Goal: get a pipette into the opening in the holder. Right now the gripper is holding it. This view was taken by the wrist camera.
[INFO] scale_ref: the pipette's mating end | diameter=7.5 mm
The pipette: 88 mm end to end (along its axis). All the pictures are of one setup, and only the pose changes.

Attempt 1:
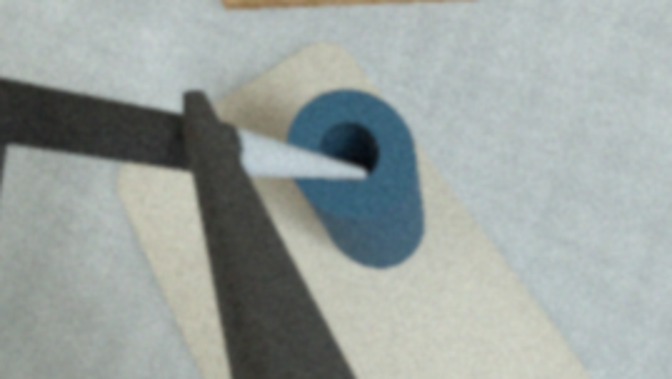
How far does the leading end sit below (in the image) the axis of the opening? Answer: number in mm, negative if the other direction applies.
4
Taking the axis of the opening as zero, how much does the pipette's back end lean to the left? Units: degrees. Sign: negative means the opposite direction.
35
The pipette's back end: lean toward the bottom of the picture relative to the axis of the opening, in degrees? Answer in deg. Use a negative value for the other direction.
2
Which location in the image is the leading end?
(362, 174)
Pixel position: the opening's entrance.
(349, 150)
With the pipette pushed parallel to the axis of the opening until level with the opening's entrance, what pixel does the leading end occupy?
(362, 174)

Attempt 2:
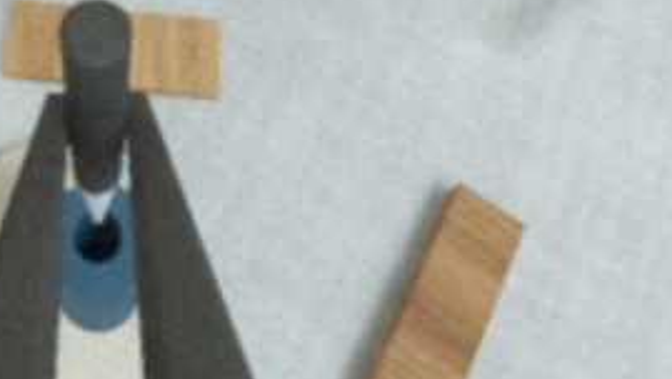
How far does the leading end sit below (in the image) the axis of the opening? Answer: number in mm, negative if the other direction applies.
0
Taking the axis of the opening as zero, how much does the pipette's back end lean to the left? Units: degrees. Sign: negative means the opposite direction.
0
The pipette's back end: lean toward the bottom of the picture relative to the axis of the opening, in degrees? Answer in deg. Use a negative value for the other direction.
0
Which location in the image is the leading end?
(97, 218)
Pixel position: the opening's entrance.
(98, 236)
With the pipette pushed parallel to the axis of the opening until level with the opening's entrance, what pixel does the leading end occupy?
(98, 236)

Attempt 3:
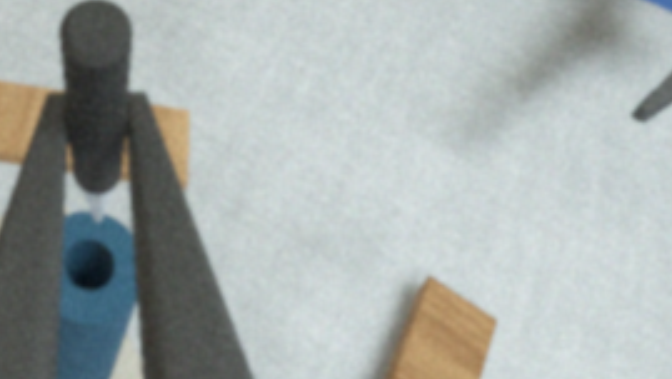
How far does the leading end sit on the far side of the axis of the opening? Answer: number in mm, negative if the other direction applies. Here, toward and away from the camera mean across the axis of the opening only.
2
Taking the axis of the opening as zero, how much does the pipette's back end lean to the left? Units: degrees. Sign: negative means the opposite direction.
3
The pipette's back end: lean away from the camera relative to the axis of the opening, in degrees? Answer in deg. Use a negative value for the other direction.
-16
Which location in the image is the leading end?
(97, 218)
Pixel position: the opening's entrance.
(89, 264)
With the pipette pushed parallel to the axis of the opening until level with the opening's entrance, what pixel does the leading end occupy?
(89, 252)

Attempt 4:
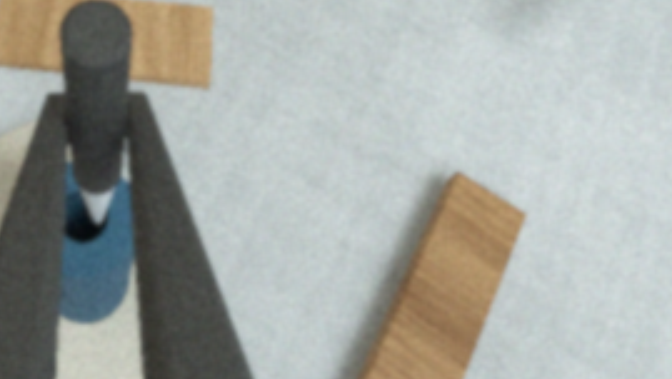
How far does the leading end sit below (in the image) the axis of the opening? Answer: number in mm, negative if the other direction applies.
2
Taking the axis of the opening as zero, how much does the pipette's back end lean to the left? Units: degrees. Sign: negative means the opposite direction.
0
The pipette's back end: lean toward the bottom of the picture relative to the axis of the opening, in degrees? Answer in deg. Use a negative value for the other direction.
1
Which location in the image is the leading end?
(97, 218)
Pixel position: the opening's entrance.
(82, 216)
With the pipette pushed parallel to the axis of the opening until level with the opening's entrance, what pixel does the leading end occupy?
(97, 227)

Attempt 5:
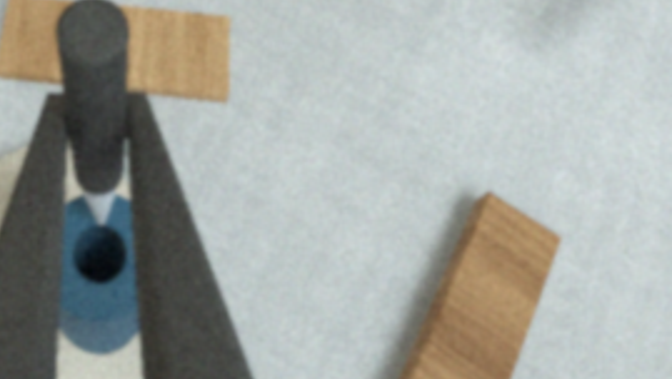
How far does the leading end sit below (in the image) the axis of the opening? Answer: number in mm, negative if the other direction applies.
-6
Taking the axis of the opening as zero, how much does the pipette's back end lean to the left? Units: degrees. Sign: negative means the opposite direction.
1
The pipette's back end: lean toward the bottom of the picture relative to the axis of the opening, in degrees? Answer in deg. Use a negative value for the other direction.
0
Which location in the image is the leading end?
(101, 220)
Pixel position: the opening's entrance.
(100, 253)
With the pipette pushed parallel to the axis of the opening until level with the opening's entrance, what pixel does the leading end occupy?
(101, 220)
